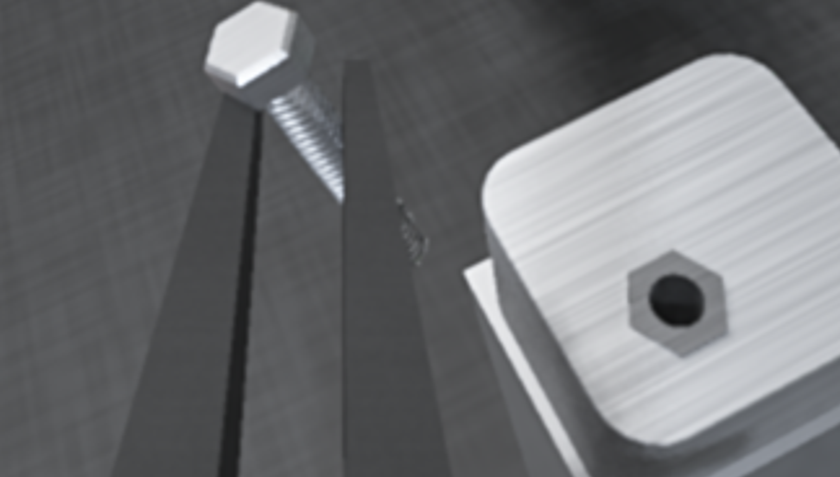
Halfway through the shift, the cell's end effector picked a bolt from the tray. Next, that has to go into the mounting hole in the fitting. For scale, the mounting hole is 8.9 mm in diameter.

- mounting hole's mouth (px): (676, 300)
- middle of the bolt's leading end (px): (405, 249)
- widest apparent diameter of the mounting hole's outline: 60 px
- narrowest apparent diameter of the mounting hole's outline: 52 px
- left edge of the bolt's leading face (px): (384, 252)
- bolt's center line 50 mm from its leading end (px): (268, 64)
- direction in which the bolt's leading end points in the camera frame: [0.41, 0.66, 0.63]
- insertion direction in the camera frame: [0.17, 0.59, 0.79]
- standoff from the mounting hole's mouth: 9 mm
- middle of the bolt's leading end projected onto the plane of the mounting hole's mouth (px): (411, 268)
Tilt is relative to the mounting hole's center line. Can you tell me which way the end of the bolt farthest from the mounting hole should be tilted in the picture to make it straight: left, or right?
Right
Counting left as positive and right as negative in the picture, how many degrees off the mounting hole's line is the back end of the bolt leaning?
15.3°
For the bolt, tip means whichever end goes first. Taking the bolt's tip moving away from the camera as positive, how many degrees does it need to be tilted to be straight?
8.7°
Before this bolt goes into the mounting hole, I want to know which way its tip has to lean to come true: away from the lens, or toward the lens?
Away from the lens
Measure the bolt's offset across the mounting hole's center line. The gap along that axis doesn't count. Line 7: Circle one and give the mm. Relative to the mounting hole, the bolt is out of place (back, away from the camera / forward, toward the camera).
Back, away from the camera, 5 mm
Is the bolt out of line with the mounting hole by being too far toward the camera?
No
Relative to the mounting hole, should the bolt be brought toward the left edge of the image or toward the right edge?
It should be brought toward the right edge.
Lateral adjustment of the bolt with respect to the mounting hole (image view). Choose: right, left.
Right
